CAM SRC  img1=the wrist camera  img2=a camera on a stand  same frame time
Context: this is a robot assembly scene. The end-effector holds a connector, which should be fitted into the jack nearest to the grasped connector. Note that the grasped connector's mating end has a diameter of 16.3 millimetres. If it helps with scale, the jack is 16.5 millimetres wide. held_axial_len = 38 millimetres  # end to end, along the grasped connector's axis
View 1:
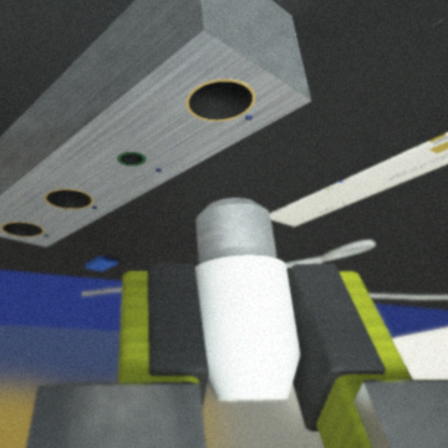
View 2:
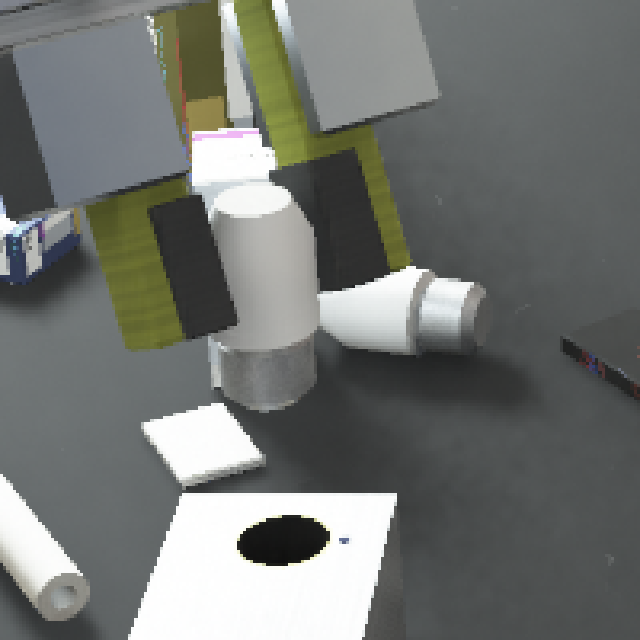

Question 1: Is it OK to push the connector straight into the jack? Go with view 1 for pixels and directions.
Yes. It's lined up and straight, so guide it straight in.
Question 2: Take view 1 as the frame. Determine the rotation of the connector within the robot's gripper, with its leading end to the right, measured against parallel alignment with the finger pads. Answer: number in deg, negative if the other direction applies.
0
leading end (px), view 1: (231, 208)
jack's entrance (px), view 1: (220, 101)
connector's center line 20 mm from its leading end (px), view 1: (241, 300)
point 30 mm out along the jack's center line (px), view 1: (231, 208)
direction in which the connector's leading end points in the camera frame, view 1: [-0.02, -0.86, 0.52]
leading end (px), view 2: (269, 393)
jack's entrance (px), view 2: (283, 540)
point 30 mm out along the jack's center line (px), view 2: (270, 394)
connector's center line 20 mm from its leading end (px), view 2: (261, 292)
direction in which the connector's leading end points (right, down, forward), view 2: [0.00, 0.91, 0.41]
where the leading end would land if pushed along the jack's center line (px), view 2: (283, 540)
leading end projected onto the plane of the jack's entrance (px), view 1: (220, 101)
